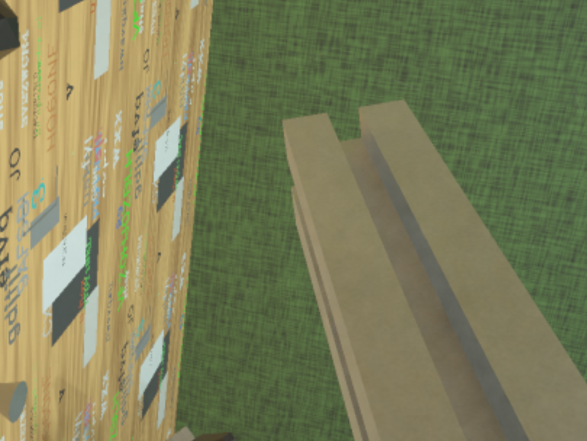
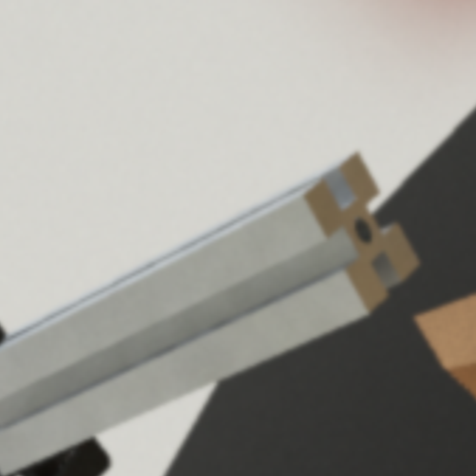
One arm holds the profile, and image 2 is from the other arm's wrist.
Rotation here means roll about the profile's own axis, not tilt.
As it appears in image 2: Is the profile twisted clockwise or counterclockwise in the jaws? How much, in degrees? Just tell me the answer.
clockwise, 11°
